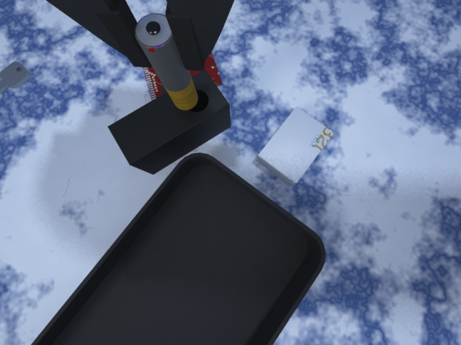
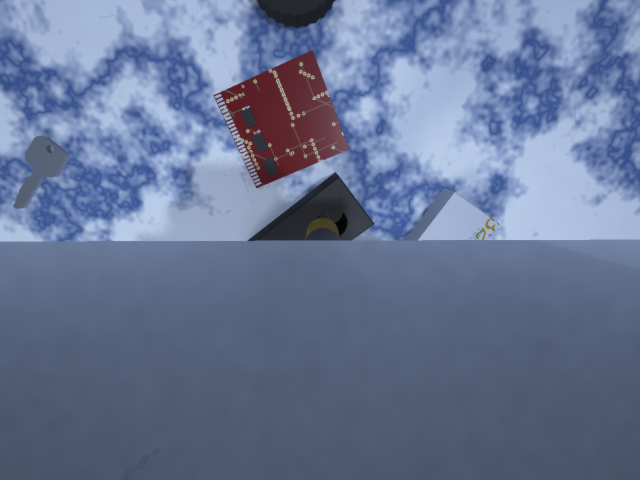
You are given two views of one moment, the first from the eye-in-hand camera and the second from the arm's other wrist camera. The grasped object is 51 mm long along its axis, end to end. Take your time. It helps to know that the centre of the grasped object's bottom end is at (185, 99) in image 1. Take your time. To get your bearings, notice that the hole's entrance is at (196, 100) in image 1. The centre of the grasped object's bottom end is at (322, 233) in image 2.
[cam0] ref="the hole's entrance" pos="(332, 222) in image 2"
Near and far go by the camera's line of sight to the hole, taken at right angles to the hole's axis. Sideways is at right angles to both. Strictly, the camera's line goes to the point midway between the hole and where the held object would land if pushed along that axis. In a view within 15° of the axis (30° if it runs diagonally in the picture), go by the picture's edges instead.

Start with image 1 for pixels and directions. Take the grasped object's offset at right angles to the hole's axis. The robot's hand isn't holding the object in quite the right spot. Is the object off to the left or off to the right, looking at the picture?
It's off to the left.
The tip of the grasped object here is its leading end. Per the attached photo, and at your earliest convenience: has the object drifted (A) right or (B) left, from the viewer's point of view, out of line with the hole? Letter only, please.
B
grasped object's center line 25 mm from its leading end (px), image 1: (173, 72)
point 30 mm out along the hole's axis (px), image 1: (185, 70)
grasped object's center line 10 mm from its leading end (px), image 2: (322, 238)
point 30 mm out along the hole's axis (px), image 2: (334, 239)
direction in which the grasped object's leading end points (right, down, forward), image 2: [-0.01, -0.26, 0.97]
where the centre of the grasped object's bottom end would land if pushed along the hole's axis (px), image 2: (322, 229)
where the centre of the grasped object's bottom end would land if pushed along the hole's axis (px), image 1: (188, 104)
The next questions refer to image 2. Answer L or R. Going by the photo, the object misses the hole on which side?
L
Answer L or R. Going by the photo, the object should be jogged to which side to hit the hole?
R
